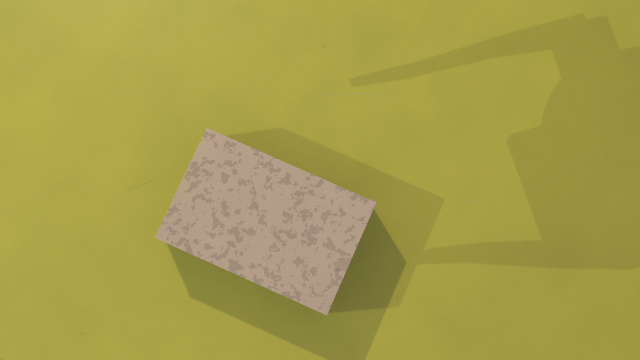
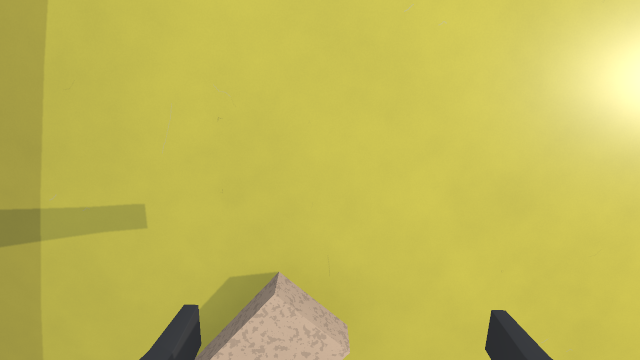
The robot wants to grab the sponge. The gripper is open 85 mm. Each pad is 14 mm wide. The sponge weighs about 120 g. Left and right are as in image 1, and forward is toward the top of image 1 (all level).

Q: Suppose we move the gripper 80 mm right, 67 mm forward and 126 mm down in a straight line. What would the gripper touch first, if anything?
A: The sponge
